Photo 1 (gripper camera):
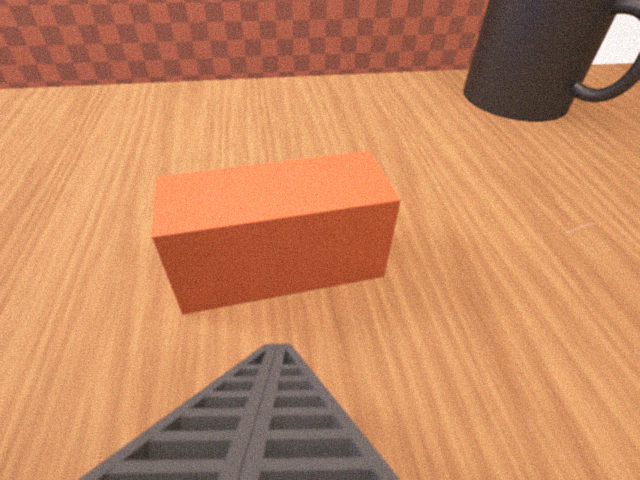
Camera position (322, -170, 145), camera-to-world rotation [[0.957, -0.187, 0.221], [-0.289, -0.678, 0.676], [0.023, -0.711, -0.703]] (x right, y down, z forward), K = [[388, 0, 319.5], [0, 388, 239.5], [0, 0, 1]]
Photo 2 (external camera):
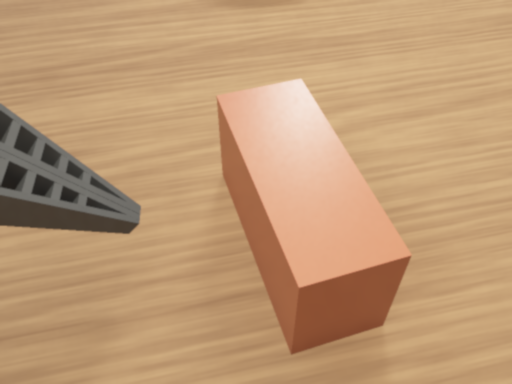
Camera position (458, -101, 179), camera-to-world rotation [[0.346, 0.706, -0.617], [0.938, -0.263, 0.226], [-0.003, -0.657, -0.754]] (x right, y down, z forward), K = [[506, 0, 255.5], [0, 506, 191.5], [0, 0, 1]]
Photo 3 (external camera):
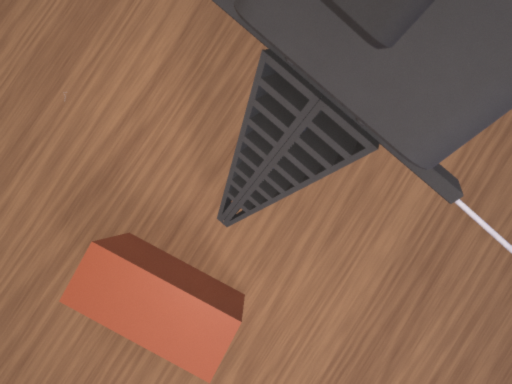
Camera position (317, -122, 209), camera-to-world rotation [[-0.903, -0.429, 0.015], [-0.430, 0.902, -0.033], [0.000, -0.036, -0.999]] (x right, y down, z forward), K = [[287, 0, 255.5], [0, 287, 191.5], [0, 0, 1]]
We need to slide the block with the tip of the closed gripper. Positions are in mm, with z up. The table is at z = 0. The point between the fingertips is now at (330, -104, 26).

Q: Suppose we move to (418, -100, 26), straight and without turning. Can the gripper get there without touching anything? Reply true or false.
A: true

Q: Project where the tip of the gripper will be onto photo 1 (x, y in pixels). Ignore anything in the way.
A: (496, 290)

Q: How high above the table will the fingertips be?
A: 26 mm
